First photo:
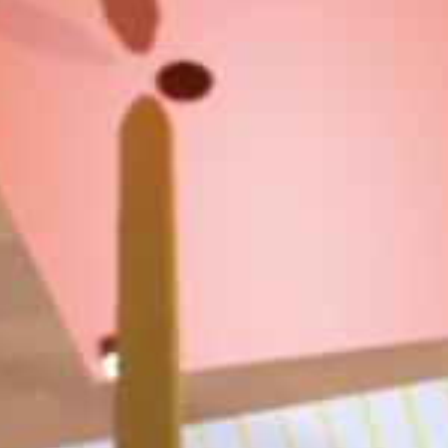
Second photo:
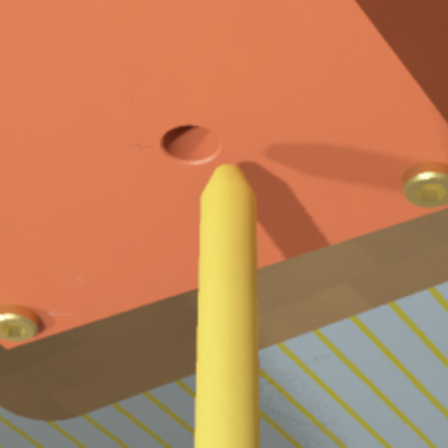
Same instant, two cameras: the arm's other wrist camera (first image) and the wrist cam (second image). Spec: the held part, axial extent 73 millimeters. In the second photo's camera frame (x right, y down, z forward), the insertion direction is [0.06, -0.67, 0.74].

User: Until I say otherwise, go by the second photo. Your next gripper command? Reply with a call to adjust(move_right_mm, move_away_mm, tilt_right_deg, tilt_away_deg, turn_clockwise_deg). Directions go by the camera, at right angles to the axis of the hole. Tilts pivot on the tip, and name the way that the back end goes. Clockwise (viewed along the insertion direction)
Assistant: adjust(-4.0, 0.5, 0, 0, 0)
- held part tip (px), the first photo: (146, 104)
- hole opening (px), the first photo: (183, 82)
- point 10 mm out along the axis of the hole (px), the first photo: (186, 155)
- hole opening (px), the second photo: (190, 145)
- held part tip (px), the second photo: (228, 173)
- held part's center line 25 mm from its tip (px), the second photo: (227, 397)
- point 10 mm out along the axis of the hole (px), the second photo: (187, 223)
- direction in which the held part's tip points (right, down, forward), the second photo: [0.05, -0.67, 0.74]
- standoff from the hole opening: 4 mm
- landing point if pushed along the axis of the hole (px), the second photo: (229, 143)
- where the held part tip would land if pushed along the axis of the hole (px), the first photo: (146, 76)
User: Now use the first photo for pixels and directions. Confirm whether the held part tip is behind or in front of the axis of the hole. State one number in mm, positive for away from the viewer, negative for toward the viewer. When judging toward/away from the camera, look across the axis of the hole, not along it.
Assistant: -1
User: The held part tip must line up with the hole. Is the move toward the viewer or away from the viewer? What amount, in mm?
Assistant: away, 1 mm
